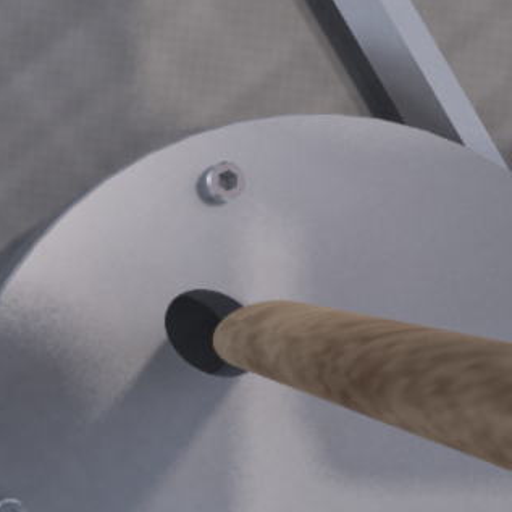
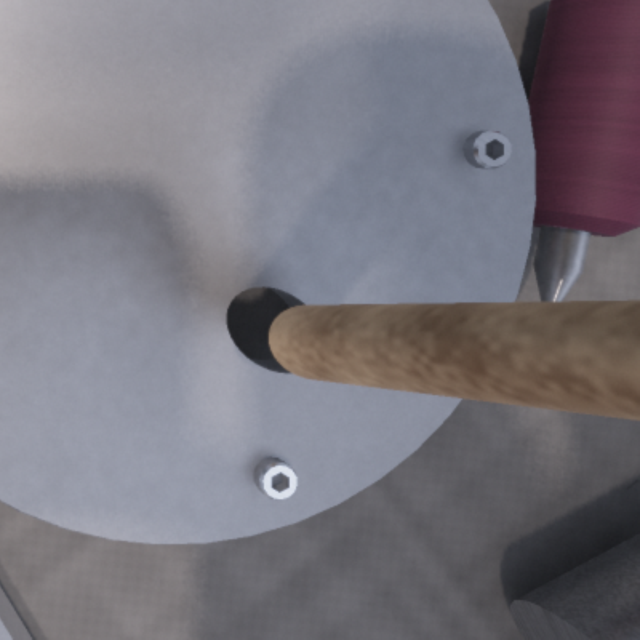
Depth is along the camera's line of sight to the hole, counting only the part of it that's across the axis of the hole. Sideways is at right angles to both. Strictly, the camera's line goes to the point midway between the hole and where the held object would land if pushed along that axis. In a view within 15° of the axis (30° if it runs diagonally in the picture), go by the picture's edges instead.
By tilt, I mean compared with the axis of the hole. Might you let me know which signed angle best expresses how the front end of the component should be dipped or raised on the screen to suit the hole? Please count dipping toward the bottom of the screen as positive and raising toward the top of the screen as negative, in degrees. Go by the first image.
+15°
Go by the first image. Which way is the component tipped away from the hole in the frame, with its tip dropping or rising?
rising
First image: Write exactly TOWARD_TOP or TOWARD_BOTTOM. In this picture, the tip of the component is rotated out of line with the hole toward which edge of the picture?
TOWARD_TOP
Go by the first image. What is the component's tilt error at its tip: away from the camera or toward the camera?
The tip is off by 11° away from the camera.
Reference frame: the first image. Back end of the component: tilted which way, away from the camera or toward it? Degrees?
Toward the camera, 11°
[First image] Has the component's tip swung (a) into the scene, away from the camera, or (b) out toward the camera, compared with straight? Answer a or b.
a
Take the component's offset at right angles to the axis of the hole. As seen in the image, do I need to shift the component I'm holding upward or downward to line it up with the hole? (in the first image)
upward
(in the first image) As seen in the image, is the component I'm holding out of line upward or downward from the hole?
downward
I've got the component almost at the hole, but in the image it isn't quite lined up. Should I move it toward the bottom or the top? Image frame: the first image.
top
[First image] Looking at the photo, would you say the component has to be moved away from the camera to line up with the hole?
No
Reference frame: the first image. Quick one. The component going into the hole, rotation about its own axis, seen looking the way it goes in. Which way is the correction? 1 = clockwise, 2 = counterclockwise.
1
